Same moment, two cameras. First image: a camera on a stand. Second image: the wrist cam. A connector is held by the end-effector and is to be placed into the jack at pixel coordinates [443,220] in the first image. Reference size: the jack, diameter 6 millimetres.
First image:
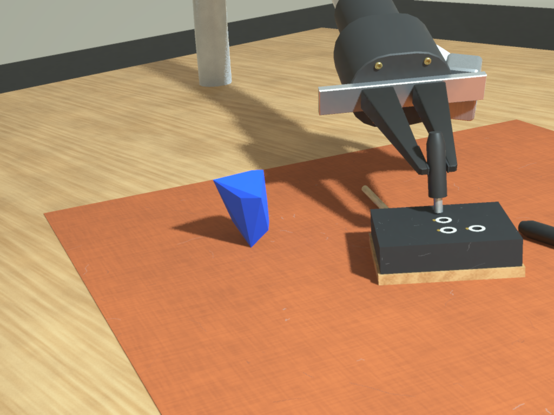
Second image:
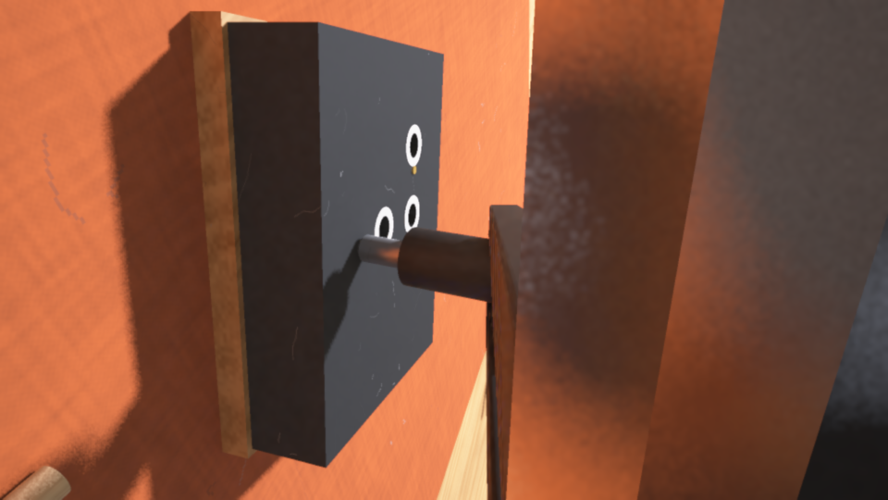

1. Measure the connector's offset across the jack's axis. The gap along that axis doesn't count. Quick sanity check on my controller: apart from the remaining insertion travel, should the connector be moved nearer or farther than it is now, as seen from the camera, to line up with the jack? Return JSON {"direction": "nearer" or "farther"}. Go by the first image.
{"direction": "nearer"}

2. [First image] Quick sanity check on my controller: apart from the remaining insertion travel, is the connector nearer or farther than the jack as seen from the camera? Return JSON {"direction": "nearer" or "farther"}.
{"direction": "farther"}

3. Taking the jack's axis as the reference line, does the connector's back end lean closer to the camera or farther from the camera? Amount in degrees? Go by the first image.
Farther, 5.0°

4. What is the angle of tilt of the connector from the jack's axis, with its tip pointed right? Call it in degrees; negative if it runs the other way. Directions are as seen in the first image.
1.7

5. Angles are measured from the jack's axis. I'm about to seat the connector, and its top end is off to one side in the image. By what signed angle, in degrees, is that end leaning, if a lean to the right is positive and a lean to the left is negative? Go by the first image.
-1.7°
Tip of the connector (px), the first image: (438, 213)
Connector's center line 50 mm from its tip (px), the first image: (435, 134)
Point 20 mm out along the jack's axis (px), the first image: (443, 189)
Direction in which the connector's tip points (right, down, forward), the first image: [0.08, 0.96, 0.25]
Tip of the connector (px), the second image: (362, 247)
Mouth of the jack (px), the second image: (384, 229)
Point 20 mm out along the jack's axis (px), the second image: (472, 239)
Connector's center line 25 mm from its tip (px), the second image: (479, 268)
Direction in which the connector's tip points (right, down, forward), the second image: [-0.92, -0.16, 0.37]
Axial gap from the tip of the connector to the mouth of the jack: 0 mm
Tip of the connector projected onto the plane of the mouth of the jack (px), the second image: (360, 247)
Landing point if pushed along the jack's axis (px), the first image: (438, 213)

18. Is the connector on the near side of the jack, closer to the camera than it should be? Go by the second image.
Yes

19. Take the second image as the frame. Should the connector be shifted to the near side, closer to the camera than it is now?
No

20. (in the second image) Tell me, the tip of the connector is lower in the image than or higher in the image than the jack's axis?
Lower
